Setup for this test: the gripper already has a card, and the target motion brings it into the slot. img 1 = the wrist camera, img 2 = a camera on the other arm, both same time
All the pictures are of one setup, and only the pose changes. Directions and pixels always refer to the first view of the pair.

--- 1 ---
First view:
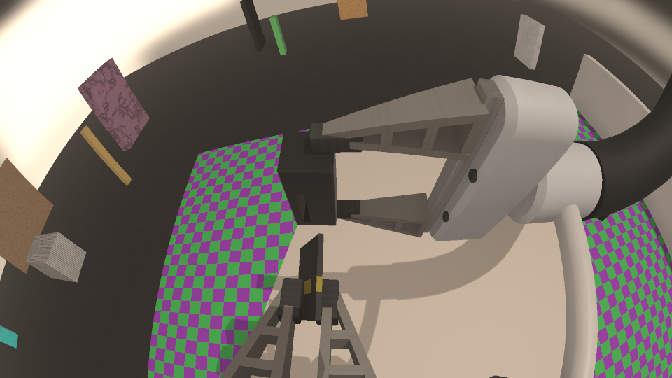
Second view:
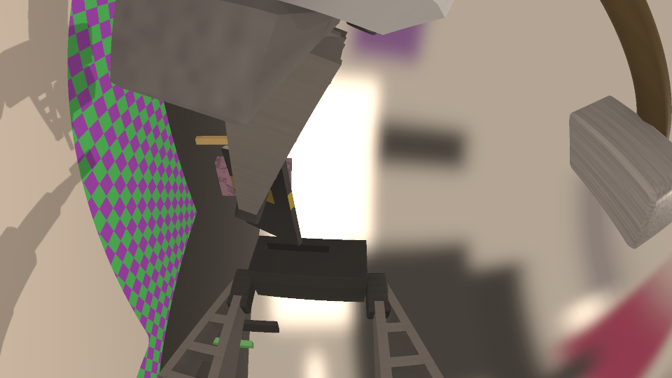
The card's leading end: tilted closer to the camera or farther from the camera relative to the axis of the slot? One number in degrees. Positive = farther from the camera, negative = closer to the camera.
-2

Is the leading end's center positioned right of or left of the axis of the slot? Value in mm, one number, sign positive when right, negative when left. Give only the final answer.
3.8

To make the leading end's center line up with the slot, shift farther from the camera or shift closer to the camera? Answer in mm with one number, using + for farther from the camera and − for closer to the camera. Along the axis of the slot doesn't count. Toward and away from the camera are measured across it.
-6.3

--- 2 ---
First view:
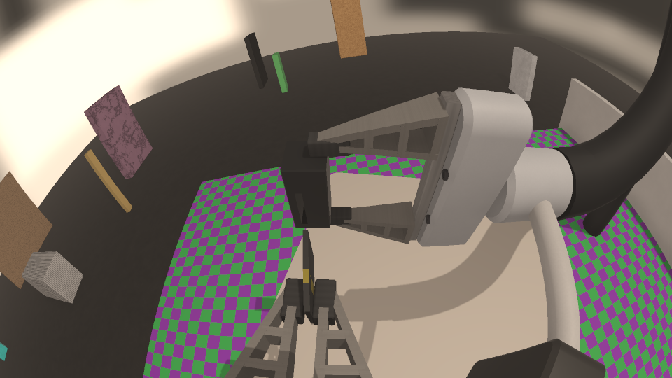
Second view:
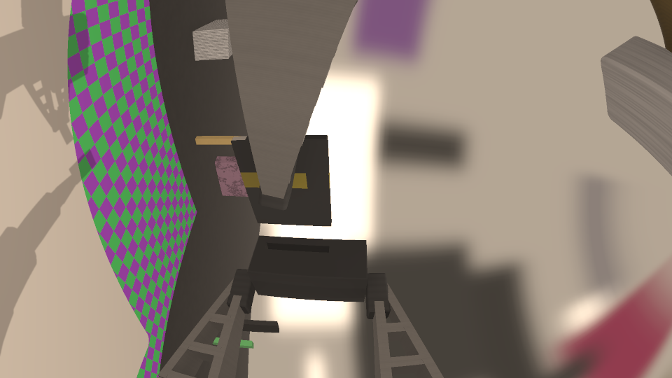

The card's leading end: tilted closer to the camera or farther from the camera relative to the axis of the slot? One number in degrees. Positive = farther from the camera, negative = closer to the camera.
1

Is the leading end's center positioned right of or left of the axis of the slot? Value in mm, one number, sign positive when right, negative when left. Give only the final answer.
4.6

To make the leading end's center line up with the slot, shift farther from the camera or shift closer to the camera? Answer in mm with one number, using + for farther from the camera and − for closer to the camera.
3.0

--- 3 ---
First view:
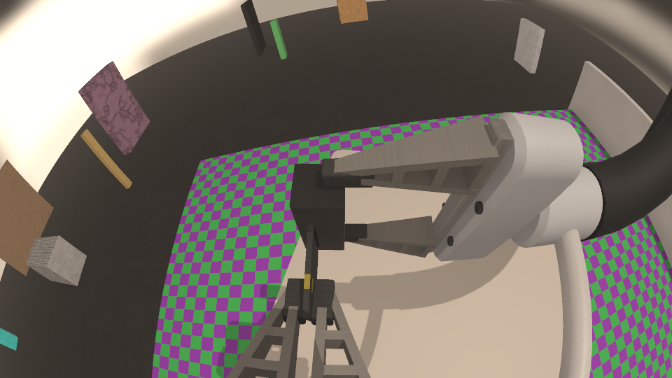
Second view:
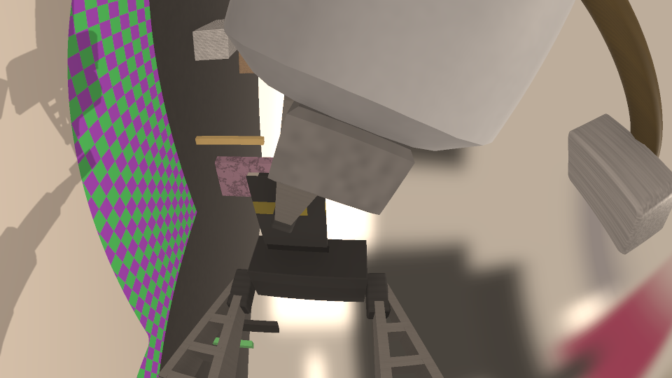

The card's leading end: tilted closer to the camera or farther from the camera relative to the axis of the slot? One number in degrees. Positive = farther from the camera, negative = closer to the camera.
0

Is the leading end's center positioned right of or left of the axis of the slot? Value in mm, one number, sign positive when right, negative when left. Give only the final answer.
0.0

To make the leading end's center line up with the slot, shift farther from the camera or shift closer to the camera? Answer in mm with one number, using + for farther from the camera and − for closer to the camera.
0.0

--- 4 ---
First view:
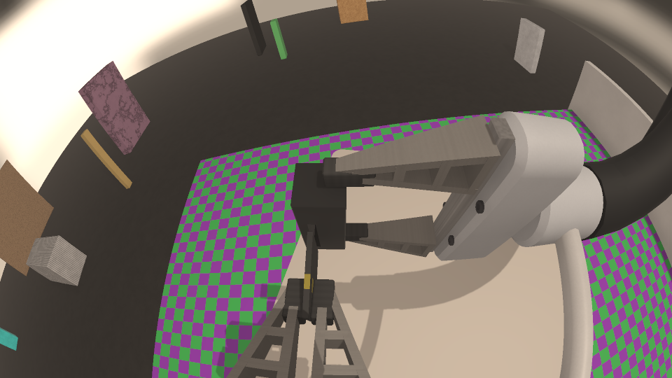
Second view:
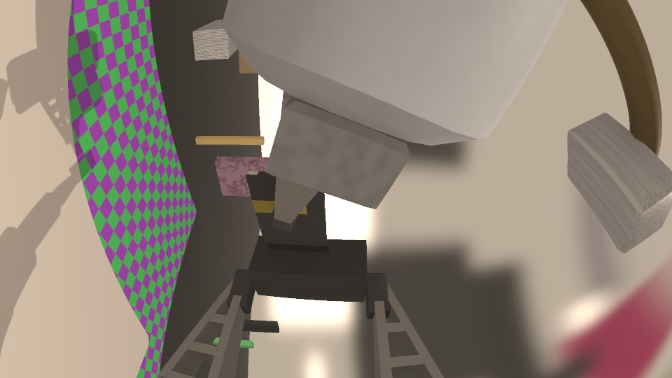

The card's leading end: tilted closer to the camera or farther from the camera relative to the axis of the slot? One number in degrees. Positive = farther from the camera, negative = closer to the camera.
0

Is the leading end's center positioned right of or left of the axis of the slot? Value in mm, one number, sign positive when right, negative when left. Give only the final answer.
-0.4

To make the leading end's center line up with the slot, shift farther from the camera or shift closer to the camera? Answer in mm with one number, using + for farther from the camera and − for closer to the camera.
-0.3
